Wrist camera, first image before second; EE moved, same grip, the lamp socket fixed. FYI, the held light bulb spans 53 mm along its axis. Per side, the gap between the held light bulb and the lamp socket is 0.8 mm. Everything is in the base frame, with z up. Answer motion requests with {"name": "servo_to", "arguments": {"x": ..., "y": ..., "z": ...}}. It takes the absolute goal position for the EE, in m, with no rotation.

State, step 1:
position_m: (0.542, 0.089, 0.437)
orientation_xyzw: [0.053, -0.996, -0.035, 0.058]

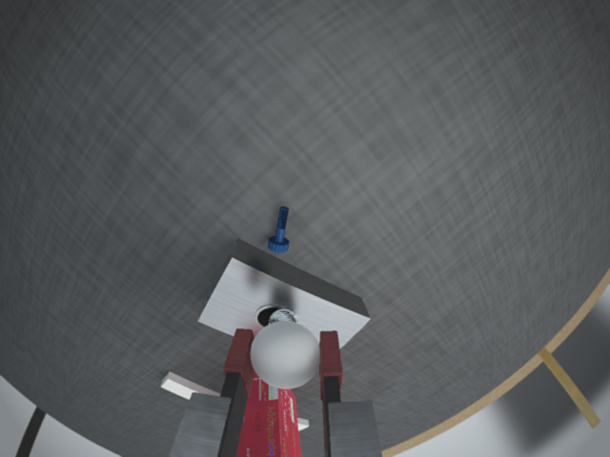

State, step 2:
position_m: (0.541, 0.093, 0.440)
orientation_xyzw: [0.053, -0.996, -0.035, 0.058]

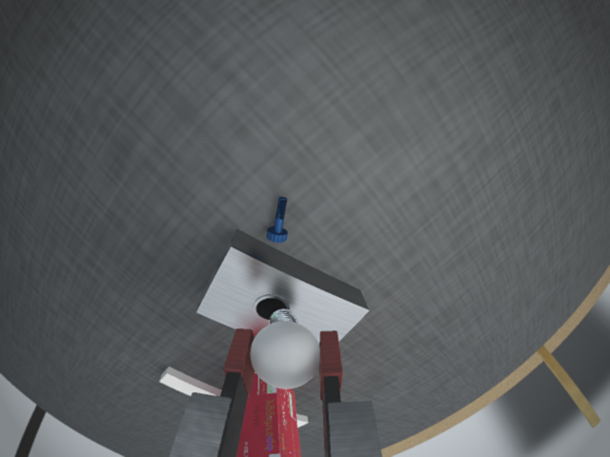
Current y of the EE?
0.093 m
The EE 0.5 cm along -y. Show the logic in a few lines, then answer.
Now at (0.541, 0.093, 0.440)
Move by (0.000, -0.005, 0.000)
x: 0.541 + 0.000 = 0.541
y: 0.093 - 0.005 = 0.088
z: 0.440 + 0.000 = 0.440
Final answer: {"name": "servo_to", "arguments": {"x": 0.541, "y": 0.088, "z": 0.440}}
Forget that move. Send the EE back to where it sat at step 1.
{"name": "servo_to", "arguments": {"x": 0.542, "y": 0.089, "z": 0.437}}
